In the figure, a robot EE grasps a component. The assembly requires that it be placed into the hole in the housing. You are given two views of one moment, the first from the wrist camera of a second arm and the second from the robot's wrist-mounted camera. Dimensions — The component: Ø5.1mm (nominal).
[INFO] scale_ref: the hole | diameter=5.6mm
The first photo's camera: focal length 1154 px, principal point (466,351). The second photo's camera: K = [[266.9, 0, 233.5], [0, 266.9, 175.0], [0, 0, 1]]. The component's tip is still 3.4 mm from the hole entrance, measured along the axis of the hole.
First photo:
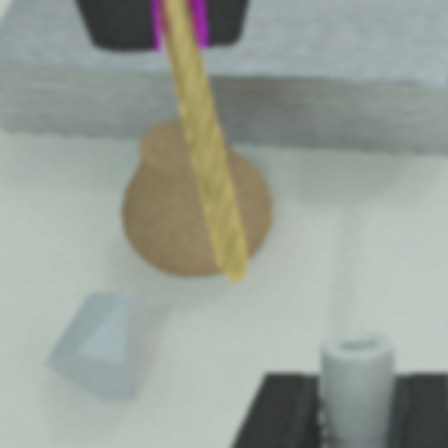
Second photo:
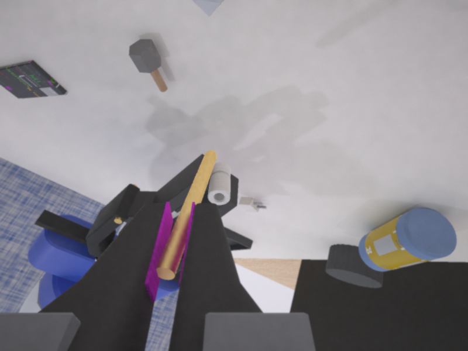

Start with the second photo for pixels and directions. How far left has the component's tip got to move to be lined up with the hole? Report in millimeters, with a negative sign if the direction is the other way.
-4.7
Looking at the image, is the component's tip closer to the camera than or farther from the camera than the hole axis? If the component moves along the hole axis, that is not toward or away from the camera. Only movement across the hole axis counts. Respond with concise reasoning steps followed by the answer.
The second photo: tip at (212,152), hole at (219,197)
The first photo: tip at (237,280), hole at (357,342)
Let g be the gap along the axis, d the offset away from the second photo's camera, and s the offset to the right in the second photo
s ≈ -4.7 mm
In the second photo it looks -19.1 mm out along the axis: 0.71 g + 0.71 d + 0.02 s = -19.1
In the first photo it looks 11.1 mm out along the axis: 0.94 g - 0.28 d + 0.17 s = 11.1
Solving: g = 3.6 mm, d = -30.4 mm
Final answer: Closer
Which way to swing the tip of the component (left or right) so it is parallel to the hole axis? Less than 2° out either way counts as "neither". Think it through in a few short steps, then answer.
Tip at (212,152)
50 mm back along its center line: (175,246)
If it were straight, that would be at (201,255)
The difference has a component of 26.1 px left
At about 3.63 px/mm, that's 26.1 / 3.63 = 7.2 mm
Its rear end leans asin(7.2 / 50) = 8° that way, so its tip points right
Final answer: Left
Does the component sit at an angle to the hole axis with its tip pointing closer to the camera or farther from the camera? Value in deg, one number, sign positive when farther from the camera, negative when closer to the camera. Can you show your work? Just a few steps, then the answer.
Tip at (212,152)
50 mm back along its center line: (175,246)
If it were straight, that would be at (201,255)
The difference has a component of 5.6 px closer to the camera
At about 2.09 px/mm, that's 5.6 / 2.09 = 2.7 mm
Its rear end leans asin(2.7 / 50) = 3° that way, so its tip points farther from the camera
Final answer: 3
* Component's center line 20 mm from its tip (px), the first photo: (209,162)
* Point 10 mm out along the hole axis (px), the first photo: (355,278)
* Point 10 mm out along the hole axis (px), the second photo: (218,212)
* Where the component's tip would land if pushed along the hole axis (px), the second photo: (212,147)
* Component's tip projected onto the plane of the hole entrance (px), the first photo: (238,299)
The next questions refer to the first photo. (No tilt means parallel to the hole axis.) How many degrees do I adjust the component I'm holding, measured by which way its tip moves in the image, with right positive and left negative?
-9°
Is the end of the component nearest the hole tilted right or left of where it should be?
right
